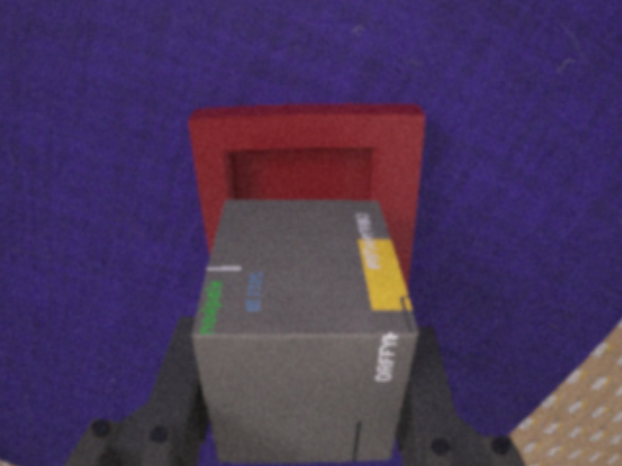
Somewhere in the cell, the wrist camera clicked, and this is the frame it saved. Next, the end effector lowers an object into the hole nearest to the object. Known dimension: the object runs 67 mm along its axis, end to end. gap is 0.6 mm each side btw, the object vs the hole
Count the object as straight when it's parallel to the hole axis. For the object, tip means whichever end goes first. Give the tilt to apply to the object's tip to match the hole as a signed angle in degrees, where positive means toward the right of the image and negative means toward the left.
+2°
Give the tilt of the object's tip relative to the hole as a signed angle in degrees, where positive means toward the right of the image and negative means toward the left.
-2°
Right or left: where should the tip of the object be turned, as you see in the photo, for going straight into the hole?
right
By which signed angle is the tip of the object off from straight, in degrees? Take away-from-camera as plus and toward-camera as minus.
+3°
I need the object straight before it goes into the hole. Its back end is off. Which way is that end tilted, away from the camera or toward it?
Toward the camera.
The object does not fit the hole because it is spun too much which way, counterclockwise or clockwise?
clockwise
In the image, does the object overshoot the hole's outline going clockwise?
Yes.
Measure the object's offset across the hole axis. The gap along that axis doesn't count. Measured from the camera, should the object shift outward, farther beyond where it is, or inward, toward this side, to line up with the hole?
Inward
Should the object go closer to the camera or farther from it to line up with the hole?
Closer
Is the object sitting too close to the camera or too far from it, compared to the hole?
Too far
